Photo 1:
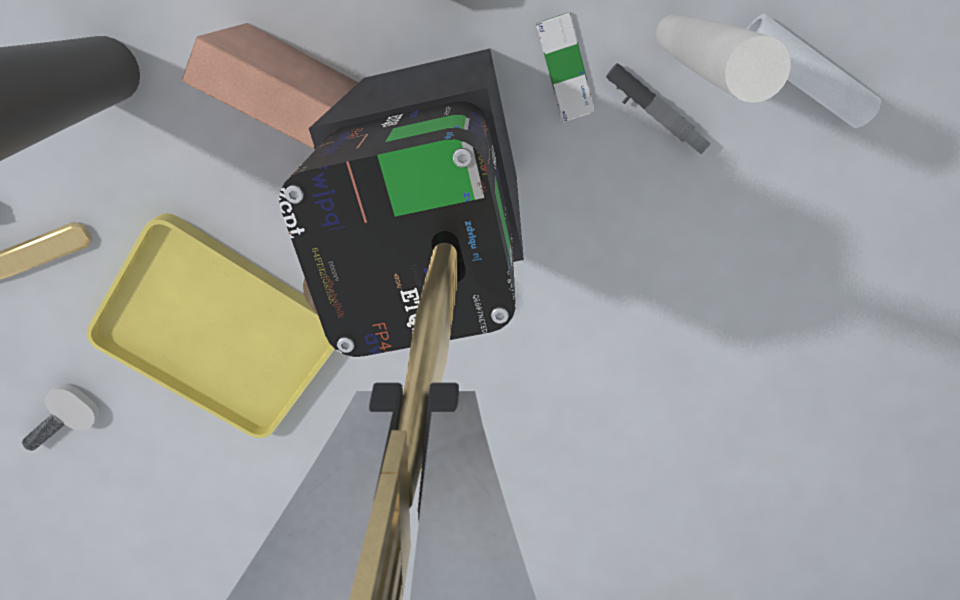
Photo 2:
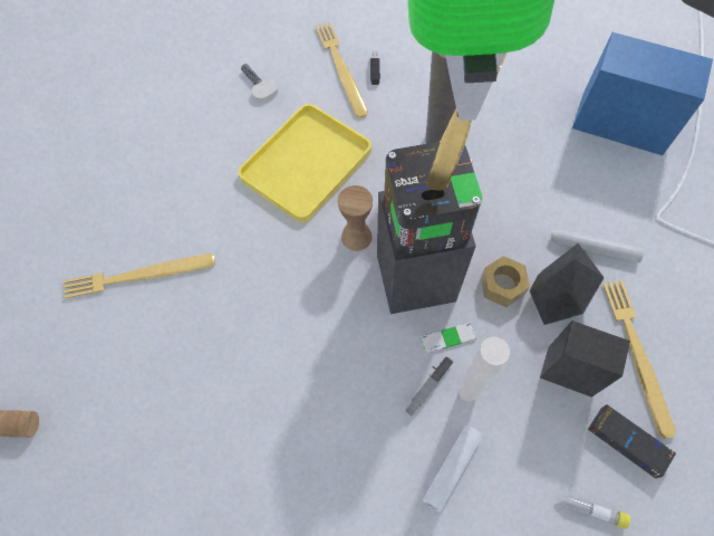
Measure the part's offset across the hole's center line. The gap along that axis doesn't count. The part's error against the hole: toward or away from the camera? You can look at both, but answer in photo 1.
Toward
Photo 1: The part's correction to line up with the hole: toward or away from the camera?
Away
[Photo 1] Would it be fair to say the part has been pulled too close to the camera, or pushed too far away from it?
pulled
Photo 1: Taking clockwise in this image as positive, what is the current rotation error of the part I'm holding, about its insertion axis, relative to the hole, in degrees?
+13°
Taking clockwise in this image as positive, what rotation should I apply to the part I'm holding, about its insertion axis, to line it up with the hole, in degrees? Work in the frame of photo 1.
-13°
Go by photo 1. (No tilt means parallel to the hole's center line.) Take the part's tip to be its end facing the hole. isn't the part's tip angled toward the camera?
no
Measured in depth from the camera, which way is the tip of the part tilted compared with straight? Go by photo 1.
Away from the camera
